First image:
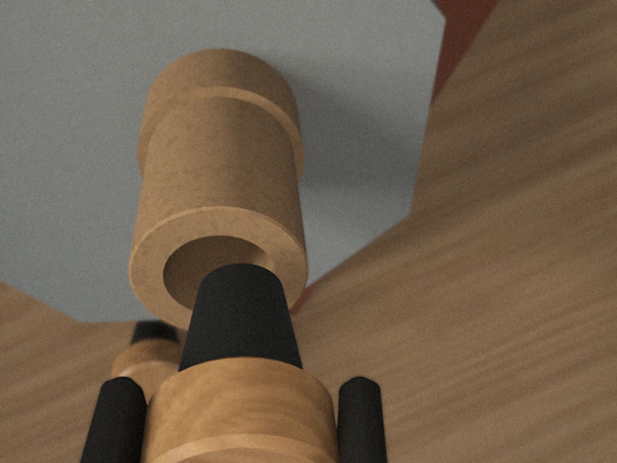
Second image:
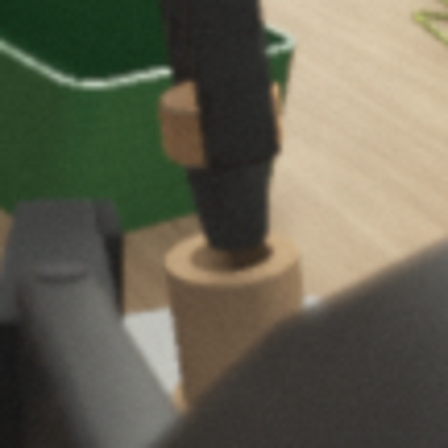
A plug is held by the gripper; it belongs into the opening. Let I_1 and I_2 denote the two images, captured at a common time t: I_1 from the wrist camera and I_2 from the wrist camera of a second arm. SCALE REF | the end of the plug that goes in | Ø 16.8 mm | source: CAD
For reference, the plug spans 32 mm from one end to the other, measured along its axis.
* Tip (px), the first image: [241, 293]
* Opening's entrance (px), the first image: [220, 277]
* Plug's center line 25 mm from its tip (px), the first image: [241, 443]
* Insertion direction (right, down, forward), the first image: [-0.09, -0.65, 0.75]
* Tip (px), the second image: [237, 238]
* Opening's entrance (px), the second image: [230, 254]
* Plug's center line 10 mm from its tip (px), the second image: [231, 193]
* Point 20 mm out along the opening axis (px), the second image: [220, 166]
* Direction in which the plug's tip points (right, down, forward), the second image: [0.17, 0.94, 0.31]
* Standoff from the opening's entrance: 5 mm
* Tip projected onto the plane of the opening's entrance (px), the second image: [239, 260]
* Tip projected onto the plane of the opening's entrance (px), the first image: [240, 271]
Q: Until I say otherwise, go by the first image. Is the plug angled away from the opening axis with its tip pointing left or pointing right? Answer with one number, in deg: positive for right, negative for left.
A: 1
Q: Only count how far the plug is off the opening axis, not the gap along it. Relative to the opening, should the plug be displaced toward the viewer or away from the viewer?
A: Away from the viewer
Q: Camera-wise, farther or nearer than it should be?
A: Nearer
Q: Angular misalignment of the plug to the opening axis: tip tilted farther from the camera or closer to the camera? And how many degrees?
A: Closer, 1 degree
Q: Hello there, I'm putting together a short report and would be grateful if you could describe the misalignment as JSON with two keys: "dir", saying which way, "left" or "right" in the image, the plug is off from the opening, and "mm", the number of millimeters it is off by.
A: {"dir": "right", "mm": 3}
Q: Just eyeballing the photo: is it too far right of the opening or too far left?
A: It's too far right.
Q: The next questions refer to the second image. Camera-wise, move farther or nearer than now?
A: Farther
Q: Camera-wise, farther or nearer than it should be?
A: Nearer
